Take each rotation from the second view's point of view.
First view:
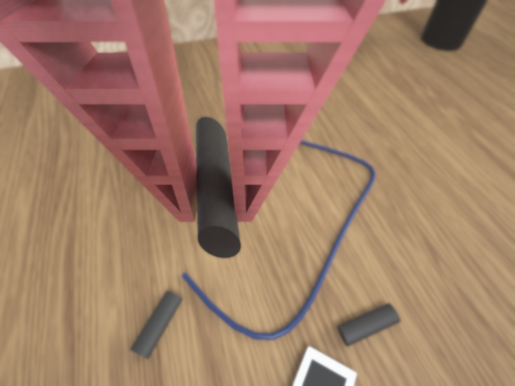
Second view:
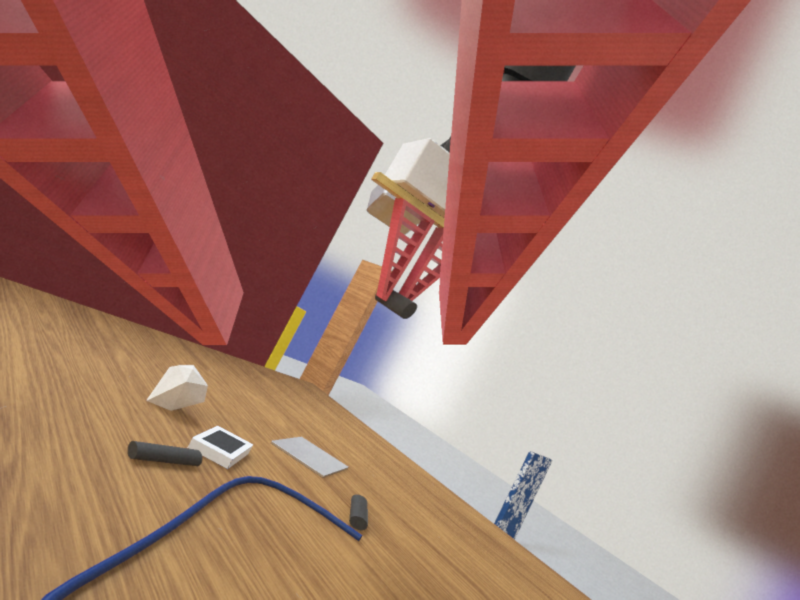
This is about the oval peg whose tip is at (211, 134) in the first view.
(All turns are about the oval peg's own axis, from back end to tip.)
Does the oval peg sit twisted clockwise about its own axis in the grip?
yes
